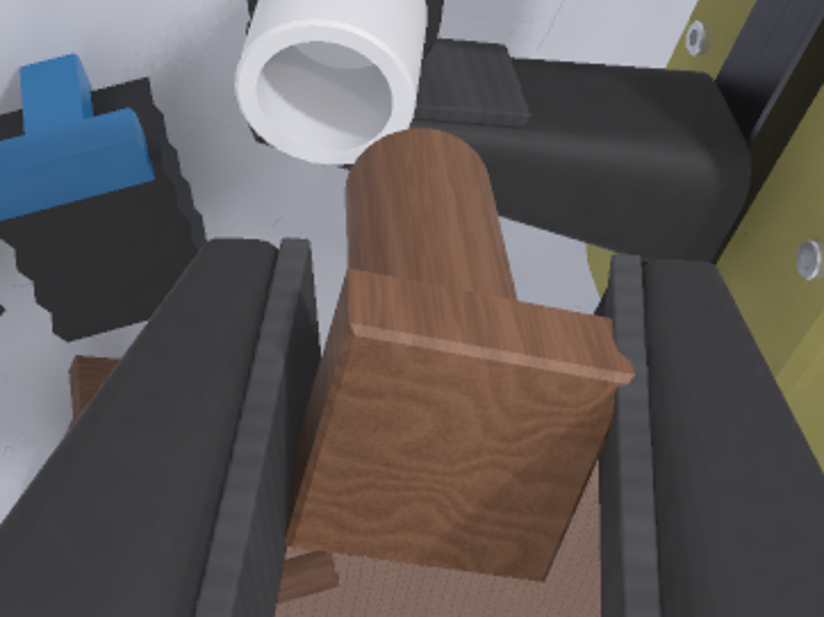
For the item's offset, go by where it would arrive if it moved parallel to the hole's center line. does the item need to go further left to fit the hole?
yes

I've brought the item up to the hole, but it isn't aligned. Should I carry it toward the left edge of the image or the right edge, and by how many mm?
The left edge, 10 mm

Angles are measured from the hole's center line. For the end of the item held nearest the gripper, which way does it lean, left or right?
right

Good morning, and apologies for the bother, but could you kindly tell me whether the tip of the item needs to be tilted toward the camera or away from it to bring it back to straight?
Toward

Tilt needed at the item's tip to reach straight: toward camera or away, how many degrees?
Toward, 14°

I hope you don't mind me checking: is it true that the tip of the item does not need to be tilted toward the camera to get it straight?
No
